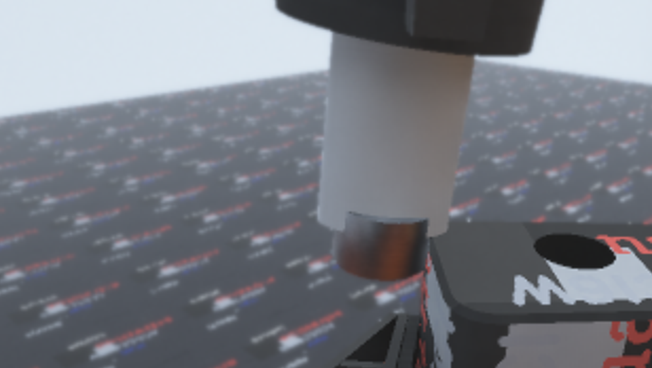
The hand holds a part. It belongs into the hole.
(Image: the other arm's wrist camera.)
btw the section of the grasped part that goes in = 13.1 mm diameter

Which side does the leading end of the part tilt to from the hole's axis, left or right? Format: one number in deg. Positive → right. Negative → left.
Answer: -3.9

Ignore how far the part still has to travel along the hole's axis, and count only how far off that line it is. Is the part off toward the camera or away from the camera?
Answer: toward the camera

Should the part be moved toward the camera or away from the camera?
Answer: away from the camera

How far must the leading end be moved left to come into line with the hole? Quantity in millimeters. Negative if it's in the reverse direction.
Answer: -29

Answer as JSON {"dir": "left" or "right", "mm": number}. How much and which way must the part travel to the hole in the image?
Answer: {"dir": "right", "mm": 29}
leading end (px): [379, 259]
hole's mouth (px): [574, 250]
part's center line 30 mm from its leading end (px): [405, 42]
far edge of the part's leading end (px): [387, 241]
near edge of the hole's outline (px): [577, 269]
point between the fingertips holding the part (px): [416, 9]
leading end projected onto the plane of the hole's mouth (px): [378, 273]
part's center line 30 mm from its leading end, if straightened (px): [388, 39]
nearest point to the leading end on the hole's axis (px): [576, 238]
